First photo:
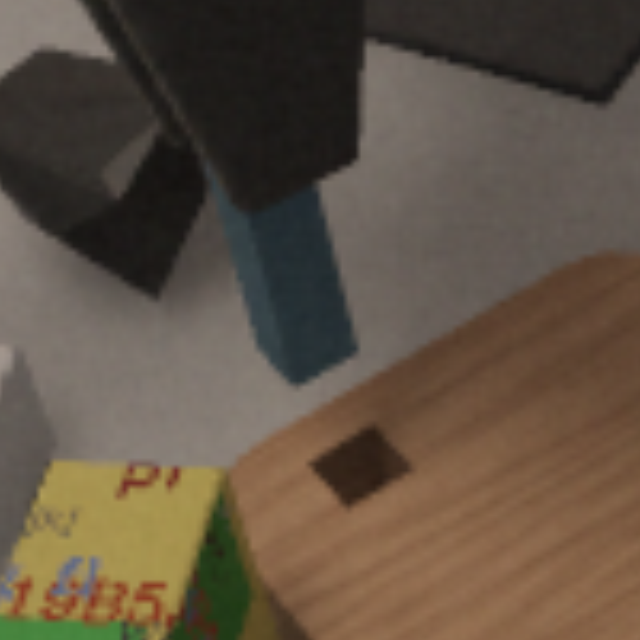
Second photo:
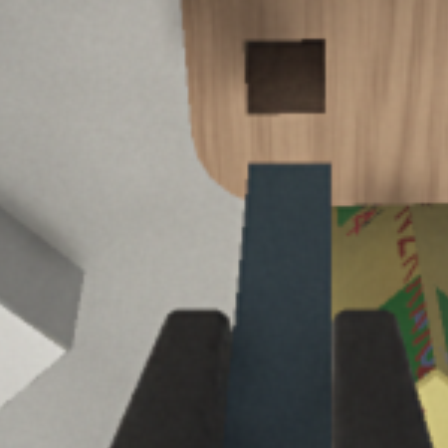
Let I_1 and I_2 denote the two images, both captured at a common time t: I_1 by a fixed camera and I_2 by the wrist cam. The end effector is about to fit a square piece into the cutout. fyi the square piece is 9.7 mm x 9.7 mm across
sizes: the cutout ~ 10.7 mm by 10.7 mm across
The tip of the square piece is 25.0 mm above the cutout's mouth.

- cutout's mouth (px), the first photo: [360, 465]
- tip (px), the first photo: [308, 351]
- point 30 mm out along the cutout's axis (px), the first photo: [321, 313]
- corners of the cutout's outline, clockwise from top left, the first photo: [306, 462], [373, 423], [414, 468], [347, 509]
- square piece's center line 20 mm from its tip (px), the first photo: [277, 236]
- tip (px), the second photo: [290, 198]
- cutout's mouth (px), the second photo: [285, 77]
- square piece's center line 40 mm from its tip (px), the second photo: [281, 416]
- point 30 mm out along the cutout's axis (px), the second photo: [290, 199]
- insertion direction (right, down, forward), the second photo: [-0.04, -0.66, 0.75]
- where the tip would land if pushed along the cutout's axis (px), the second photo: [286, 98]
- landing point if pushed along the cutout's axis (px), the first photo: [341, 477]
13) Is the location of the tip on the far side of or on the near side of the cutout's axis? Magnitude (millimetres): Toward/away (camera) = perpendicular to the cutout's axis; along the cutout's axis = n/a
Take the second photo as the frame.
far side, 3.0 mm
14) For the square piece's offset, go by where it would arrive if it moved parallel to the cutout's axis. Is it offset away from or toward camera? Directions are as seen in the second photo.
Away
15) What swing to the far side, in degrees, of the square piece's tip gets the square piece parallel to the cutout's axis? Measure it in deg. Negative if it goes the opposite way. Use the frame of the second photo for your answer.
-1
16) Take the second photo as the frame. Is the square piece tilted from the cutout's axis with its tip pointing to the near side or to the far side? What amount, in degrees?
far side, 1°
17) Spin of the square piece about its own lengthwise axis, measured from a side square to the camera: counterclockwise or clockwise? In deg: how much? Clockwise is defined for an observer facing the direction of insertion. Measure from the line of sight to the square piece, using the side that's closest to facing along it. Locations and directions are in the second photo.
counterclockwise, 3°
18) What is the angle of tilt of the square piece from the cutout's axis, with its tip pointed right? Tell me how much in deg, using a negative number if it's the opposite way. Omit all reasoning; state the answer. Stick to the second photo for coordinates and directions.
3
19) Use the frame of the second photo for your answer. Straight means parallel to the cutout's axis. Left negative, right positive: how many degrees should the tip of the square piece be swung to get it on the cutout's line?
-3°
